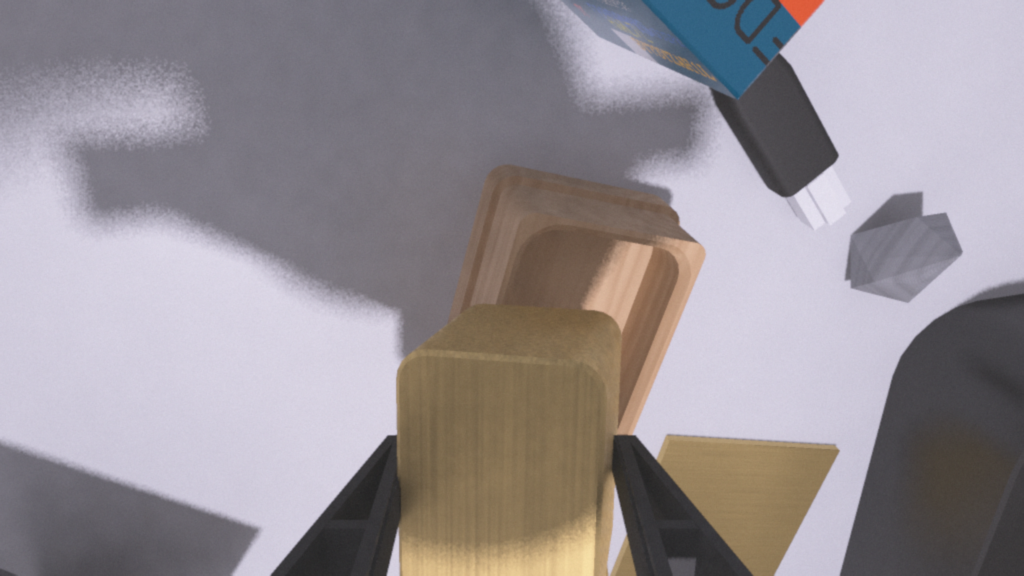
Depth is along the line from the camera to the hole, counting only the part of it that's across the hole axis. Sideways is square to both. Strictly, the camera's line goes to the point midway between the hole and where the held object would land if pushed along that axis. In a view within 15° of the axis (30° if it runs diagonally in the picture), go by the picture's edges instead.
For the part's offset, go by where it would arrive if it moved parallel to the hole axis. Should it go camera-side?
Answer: Yes.

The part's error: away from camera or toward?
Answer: Away from the camera.

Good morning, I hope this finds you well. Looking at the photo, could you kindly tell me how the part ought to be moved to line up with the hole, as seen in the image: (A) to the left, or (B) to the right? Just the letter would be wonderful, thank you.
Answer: B

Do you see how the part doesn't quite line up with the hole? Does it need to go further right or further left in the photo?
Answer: It needs to go further right.

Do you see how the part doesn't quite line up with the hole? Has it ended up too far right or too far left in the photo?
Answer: It's ended up too far left.

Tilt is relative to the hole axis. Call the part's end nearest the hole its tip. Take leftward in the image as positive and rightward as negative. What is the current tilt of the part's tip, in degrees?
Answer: -16°

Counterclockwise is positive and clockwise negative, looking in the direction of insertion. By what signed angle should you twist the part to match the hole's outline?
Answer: -15°

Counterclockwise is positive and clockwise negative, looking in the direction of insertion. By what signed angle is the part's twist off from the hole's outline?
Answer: +15°

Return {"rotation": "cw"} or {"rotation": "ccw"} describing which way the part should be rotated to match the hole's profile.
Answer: {"rotation": "cw"}

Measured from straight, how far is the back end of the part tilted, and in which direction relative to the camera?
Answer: 26°, toward the camera

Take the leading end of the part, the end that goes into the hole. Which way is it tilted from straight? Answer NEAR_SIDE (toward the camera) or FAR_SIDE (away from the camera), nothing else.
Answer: FAR_SIDE

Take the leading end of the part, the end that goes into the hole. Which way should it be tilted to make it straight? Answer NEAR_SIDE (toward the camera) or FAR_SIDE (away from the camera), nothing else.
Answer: NEAR_SIDE
